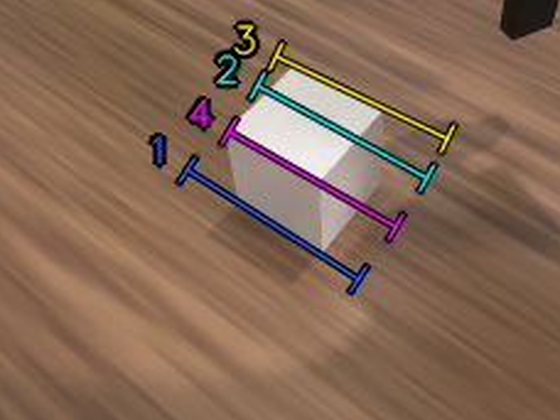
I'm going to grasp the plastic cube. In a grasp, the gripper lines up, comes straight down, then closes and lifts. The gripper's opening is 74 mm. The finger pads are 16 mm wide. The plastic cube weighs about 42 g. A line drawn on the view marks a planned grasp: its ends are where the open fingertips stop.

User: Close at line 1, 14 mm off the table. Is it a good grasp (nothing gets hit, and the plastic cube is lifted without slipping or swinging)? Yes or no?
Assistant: No
